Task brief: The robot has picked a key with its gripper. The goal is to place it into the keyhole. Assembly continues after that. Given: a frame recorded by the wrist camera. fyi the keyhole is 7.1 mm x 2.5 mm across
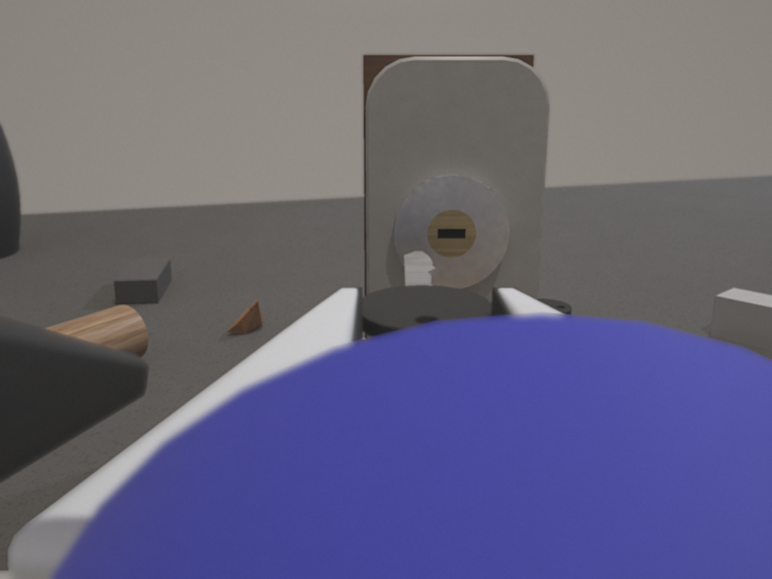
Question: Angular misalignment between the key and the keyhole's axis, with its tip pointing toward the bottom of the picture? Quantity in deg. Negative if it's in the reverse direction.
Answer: -2
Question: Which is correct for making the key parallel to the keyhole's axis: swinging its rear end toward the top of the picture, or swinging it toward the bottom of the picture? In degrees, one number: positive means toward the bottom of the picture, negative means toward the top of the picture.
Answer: -2
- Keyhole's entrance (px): (451, 233)
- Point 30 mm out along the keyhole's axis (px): (464, 262)
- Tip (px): (418, 255)
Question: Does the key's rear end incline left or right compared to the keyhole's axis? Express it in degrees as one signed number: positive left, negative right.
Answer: 1
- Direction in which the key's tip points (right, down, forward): [0.01, -0.32, 0.95]
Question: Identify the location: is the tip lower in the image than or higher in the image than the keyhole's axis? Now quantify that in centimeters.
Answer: Higher, 0.02 cm
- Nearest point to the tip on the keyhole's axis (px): (461, 256)
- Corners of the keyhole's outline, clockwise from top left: (437, 228), (465, 228), (465, 238), (437, 238)
